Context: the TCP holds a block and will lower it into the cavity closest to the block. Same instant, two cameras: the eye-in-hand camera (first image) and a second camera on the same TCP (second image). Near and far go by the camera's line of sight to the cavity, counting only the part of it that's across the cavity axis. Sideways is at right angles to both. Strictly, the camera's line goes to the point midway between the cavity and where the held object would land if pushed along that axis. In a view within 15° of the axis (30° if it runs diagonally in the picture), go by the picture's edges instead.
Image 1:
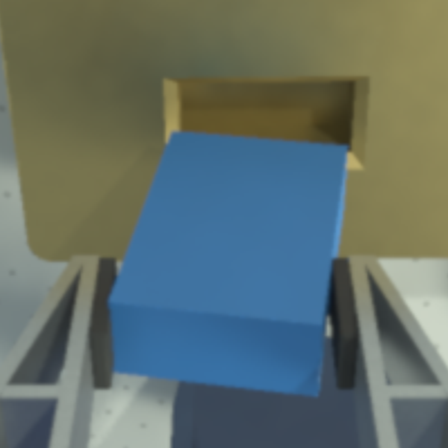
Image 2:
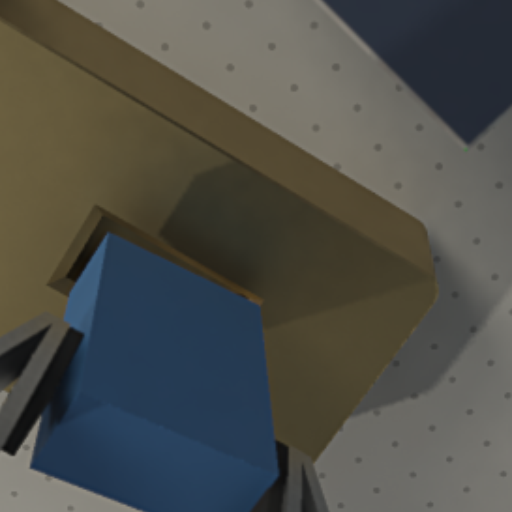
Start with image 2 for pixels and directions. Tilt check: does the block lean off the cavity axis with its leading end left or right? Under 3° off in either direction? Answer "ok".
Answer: Left

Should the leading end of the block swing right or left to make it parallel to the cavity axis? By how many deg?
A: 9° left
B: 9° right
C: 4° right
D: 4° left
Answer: B

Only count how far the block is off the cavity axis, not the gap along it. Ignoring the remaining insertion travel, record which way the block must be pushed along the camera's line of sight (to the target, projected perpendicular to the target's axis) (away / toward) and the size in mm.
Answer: Away, 4 mm

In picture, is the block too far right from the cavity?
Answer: Yes
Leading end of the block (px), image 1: (258, 171)
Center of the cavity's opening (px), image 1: (266, 124)
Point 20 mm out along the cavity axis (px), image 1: (270, 195)
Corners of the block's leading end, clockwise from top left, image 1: (171, 130), (347, 146), (343, 212), (173, 196)
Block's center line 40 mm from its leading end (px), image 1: (216, 341)
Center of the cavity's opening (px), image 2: (155, 292)
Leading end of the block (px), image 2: (166, 299)
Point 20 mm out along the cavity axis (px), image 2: (131, 350)
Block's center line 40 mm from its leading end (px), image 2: (157, 463)
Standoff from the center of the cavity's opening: 8 mm
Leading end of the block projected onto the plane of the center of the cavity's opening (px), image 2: (174, 279)
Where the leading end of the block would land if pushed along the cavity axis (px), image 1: (257, 145)
